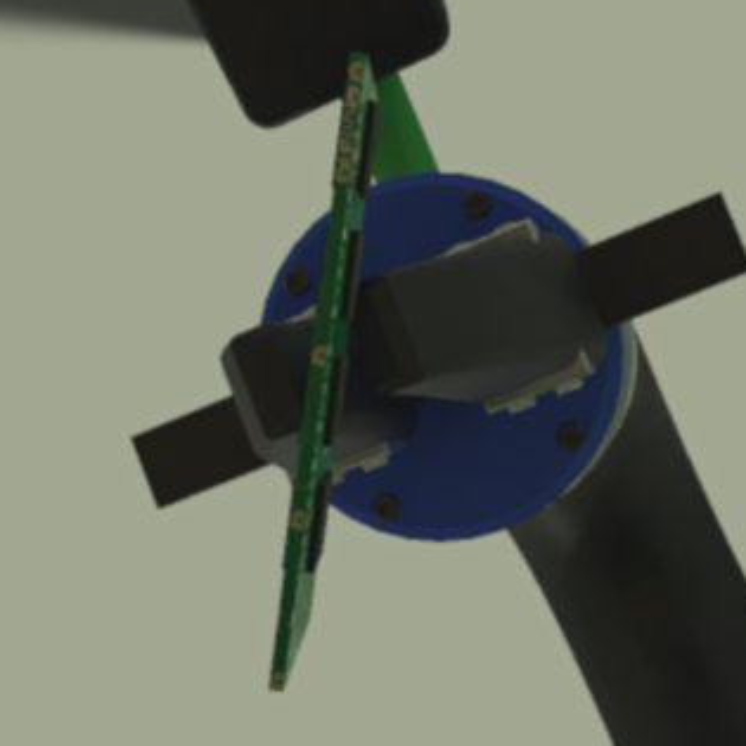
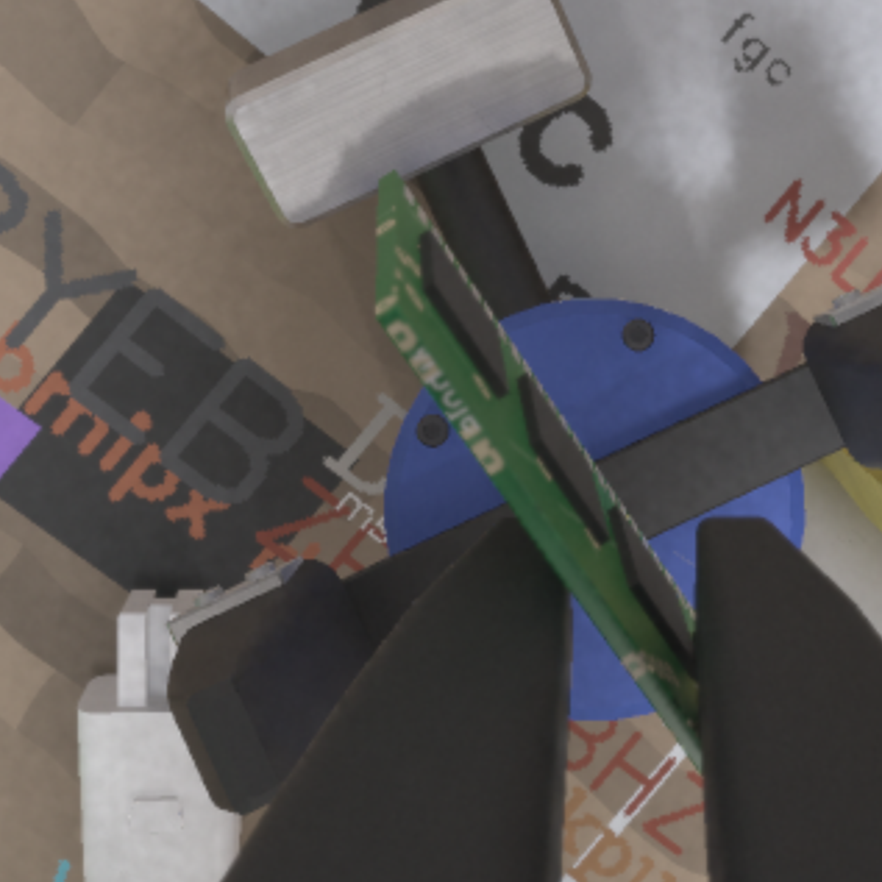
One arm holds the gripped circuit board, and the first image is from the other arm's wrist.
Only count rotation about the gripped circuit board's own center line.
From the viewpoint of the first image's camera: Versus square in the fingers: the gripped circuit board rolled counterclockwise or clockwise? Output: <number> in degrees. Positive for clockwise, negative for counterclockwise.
30
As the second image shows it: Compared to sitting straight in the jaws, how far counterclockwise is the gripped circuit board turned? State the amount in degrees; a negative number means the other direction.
30
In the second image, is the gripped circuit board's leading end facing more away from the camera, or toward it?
Away
